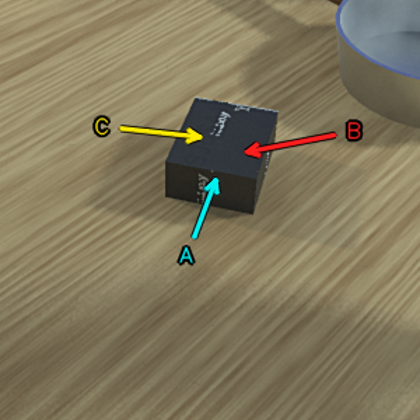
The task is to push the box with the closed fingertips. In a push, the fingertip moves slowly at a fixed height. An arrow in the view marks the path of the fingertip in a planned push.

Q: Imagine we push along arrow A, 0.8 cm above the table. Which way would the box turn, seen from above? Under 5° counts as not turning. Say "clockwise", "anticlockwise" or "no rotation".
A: no rotation
